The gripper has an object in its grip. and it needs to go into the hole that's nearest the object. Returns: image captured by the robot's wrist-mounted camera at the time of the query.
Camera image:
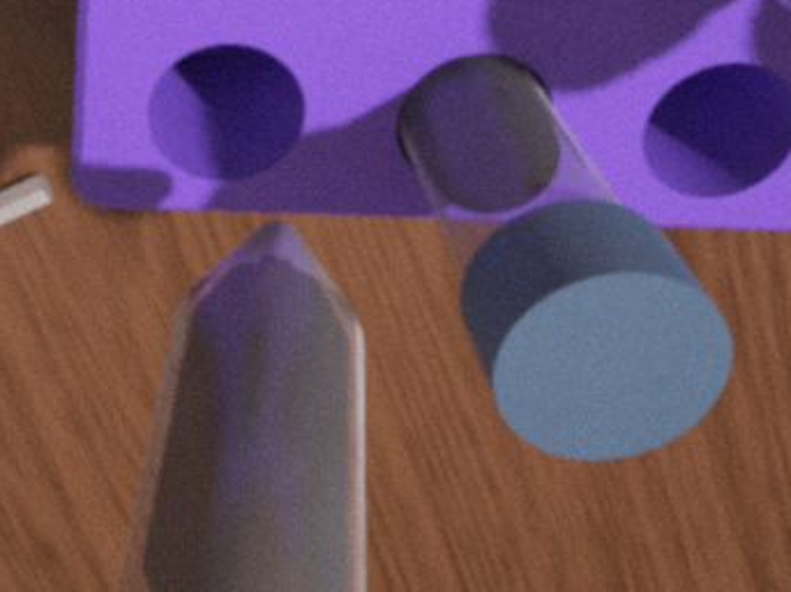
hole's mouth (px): x=226, y=114
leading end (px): x=278, y=237
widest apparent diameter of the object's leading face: 42 px
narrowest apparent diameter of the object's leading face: 34 px
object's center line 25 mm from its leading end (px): x=265, y=356
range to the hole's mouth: 20.4 cm
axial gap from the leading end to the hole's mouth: 29.1 mm
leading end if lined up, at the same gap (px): x=245, y=218
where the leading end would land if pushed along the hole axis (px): x=254, y=131
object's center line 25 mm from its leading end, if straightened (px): x=305, y=359
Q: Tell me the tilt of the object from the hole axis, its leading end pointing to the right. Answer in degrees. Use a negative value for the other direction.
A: 11
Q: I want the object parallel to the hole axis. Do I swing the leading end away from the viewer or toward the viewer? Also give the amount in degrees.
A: toward, 3 deg
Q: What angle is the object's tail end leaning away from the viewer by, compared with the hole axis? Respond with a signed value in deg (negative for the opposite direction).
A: -3
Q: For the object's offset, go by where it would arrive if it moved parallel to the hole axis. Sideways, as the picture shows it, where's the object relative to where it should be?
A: Too far right
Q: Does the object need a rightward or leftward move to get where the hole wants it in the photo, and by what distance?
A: Leftward, 4.1 mm
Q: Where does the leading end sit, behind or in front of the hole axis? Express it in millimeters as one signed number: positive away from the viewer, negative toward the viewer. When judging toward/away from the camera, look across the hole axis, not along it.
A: 4.4
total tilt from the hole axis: 12 deg
